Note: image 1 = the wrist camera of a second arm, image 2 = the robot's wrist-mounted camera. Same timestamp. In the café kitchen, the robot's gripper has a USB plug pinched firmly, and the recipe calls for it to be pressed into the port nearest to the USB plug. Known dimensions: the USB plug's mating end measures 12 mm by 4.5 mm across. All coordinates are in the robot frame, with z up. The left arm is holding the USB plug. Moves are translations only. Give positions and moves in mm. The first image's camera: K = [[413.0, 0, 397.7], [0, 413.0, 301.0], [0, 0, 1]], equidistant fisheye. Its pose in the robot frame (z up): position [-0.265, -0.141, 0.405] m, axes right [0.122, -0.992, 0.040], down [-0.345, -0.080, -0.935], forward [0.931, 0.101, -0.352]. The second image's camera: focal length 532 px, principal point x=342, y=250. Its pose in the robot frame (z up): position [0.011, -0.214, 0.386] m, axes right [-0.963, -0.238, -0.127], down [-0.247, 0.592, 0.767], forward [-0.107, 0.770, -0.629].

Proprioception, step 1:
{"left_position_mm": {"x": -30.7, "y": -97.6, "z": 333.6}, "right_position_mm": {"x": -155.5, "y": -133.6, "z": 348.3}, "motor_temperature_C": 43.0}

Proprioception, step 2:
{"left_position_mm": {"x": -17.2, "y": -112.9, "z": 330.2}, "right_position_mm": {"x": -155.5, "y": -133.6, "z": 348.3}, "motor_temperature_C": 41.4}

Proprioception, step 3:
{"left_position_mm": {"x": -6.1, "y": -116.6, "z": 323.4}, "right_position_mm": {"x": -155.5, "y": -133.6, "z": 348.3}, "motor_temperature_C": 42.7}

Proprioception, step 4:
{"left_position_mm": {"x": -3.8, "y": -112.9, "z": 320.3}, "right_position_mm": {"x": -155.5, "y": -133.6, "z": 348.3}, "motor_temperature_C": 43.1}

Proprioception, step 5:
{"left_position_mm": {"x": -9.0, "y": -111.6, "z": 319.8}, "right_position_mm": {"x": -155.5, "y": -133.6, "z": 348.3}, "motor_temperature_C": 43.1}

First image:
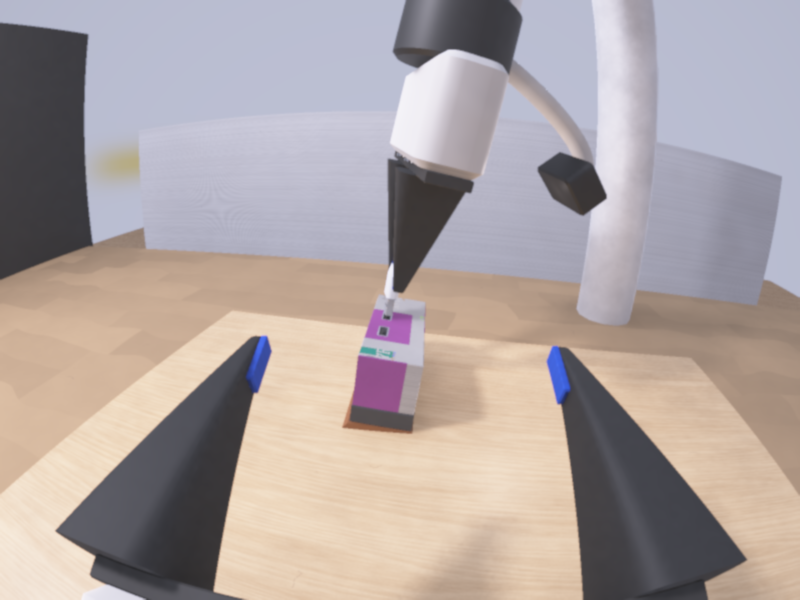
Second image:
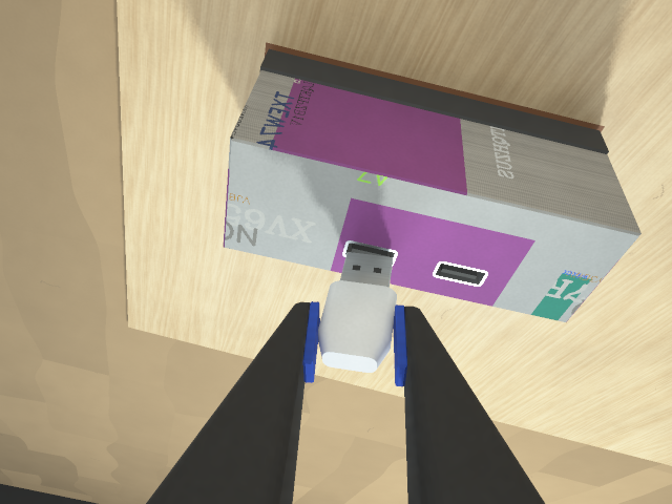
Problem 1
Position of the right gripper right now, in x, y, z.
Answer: {"x": -155.5, "y": -133.6, "z": 348.3}

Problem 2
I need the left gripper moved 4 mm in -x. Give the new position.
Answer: {"x": -13.0, "y": -111.6, "z": 319.8}
